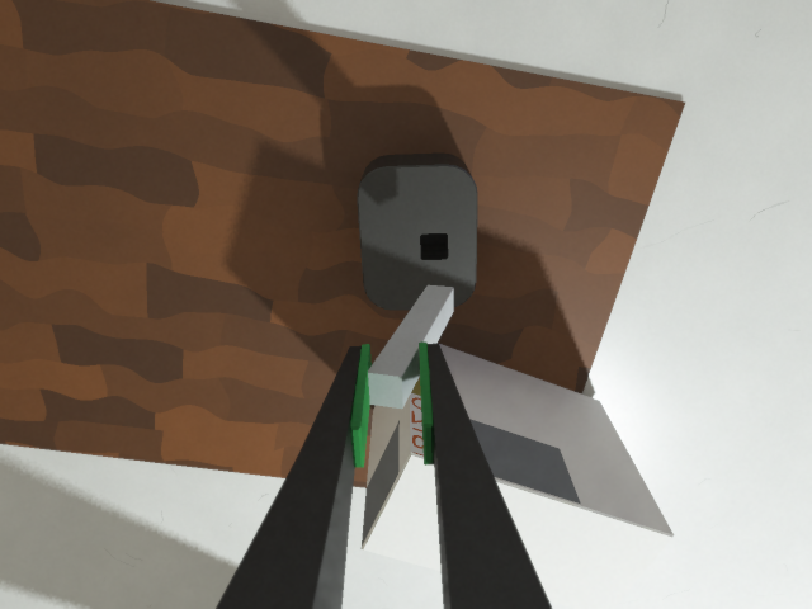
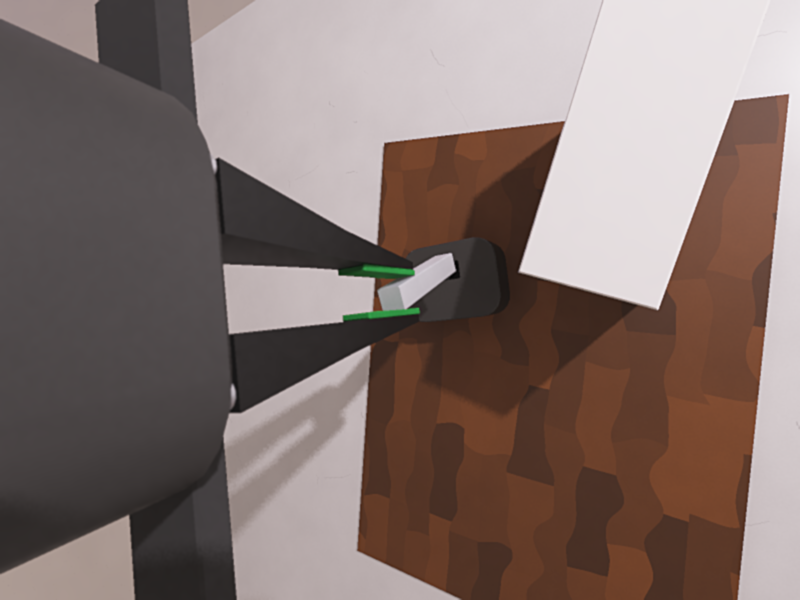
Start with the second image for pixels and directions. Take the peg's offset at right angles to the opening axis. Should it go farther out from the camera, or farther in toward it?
Farther out from the camera, 7.5 mm.
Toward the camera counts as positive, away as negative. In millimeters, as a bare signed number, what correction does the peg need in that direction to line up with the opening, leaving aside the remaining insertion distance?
-7.5
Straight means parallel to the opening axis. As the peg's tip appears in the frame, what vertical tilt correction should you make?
Tip tilted down
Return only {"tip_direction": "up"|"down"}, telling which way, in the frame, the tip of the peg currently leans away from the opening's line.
{"tip_direction": "up"}
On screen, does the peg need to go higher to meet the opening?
No
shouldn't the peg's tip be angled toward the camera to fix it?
yes
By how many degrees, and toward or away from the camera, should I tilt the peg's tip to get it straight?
4 degrees, toward the camera.
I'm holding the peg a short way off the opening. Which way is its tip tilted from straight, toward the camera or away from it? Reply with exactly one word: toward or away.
away
